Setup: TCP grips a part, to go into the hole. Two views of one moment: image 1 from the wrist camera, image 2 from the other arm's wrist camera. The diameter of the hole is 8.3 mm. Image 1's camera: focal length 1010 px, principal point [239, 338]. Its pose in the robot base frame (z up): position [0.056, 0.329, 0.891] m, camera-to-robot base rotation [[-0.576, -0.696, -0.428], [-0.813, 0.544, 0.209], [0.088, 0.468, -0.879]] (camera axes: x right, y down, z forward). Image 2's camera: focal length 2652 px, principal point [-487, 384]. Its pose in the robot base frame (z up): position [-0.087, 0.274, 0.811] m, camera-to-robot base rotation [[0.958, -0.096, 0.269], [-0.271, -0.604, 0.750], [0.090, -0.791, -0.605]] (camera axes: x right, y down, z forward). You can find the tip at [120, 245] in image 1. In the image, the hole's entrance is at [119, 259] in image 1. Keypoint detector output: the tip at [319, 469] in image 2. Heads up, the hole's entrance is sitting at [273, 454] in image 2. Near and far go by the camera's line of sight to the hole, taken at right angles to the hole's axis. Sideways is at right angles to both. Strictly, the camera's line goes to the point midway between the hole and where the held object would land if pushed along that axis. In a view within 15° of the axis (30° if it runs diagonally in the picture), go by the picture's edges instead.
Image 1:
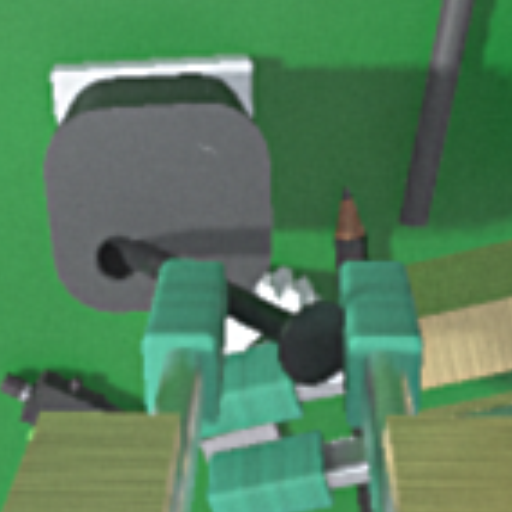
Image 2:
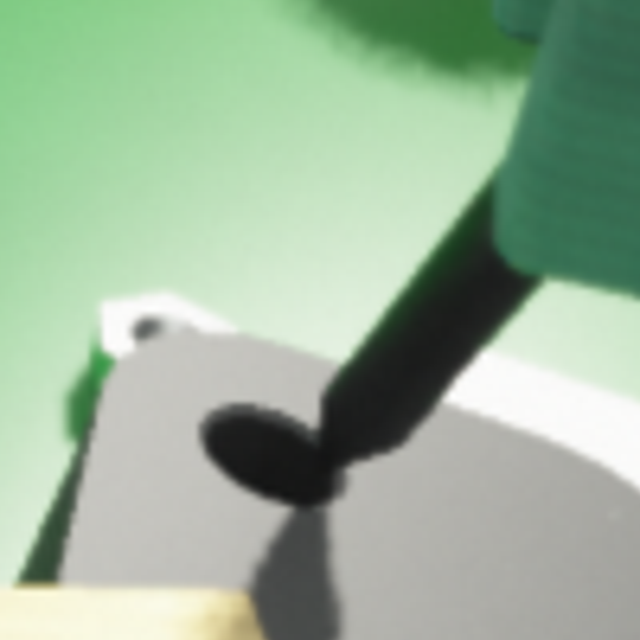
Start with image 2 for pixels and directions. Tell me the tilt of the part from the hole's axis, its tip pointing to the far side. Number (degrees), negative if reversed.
25
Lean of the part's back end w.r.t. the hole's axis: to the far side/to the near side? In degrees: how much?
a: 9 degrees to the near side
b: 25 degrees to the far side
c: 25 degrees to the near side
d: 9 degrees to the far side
c
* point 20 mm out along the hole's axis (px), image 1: [116, 292]
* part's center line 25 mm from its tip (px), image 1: [182, 276]
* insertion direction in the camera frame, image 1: [-0.08, -0.36, 0.93]
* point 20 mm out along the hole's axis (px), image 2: [411, 186]
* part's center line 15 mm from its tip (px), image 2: [411, 358]
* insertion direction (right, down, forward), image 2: [-0.20, 0.76, 0.62]
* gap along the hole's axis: 0.3 mm
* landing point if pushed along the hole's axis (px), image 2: [317, 473]
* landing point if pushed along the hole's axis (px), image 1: [120, 244]
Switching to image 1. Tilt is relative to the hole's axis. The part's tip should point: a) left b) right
b
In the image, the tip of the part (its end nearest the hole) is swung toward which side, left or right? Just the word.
left
